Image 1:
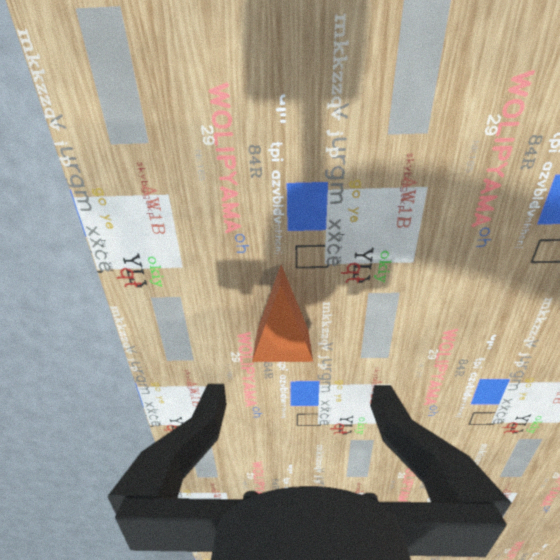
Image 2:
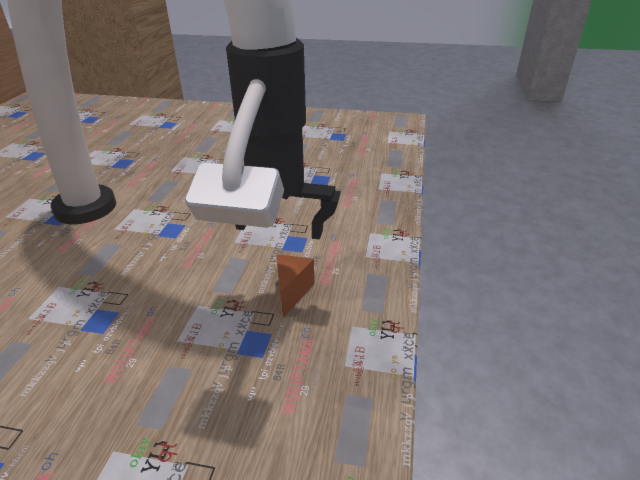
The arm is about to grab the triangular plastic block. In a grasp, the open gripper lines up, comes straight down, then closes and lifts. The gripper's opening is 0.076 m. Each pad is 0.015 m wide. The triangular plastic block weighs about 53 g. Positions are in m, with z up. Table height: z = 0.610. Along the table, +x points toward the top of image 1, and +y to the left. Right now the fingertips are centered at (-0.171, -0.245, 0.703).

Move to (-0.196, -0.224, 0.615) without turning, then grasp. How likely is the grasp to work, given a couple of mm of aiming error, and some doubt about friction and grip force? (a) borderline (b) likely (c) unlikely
a
